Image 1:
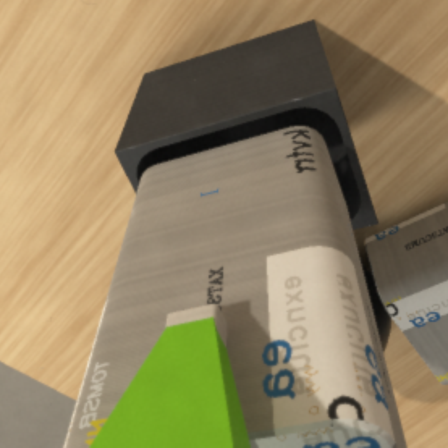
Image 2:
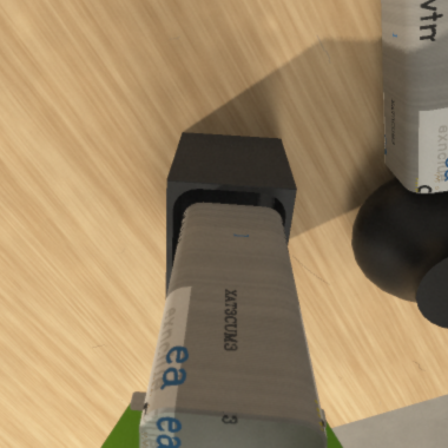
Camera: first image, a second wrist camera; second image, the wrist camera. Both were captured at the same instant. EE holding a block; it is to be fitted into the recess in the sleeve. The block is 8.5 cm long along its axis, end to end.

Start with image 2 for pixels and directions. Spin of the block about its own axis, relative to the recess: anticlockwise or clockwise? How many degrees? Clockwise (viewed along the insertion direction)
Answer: 0°

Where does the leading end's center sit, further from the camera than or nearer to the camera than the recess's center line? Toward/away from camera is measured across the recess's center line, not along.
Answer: further

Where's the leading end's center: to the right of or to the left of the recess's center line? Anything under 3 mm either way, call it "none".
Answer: none

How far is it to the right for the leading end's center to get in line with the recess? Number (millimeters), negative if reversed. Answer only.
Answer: -1.4

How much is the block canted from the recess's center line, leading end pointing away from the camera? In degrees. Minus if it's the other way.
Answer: 0

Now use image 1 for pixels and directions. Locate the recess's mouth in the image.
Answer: [248, 189]

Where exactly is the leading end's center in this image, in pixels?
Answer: [243, 197]

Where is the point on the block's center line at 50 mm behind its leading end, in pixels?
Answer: [242, 337]

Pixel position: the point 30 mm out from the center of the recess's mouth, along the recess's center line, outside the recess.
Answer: [248, 261]

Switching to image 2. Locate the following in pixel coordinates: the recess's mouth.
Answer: [225, 257]

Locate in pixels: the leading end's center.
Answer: [228, 263]

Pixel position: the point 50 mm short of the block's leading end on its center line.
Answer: [227, 366]

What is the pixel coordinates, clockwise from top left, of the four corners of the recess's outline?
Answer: [173, 186], [289, 194], [270, 318], [171, 310]

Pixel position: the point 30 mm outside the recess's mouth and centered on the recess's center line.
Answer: [224, 309]

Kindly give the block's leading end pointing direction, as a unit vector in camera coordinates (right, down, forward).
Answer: [0.07, -0.42, 0.90]

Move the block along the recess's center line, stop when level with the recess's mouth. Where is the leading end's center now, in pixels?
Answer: [228, 261]

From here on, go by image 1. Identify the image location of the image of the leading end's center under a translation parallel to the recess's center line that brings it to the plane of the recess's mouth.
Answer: [243, 194]
